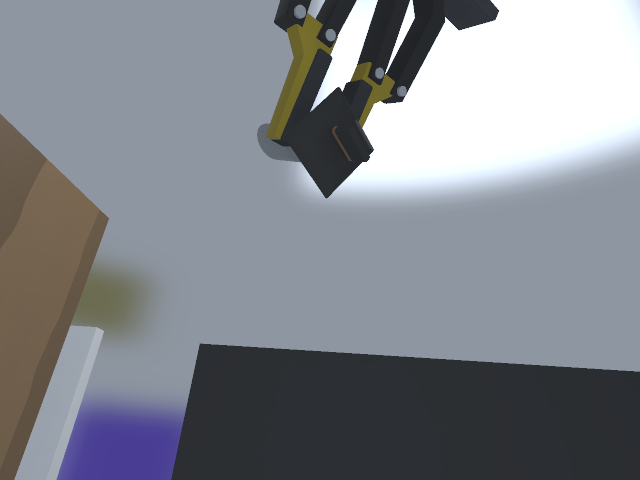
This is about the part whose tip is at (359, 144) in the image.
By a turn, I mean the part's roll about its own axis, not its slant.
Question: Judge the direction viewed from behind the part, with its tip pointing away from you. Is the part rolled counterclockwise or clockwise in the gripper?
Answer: Counterclockwise

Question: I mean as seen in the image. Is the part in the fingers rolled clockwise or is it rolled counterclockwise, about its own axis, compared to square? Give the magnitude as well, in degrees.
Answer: 26° clockwise

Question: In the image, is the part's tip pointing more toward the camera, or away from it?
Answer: Toward

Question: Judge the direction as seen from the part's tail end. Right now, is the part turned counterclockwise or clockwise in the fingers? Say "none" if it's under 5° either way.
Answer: Counterclockwise
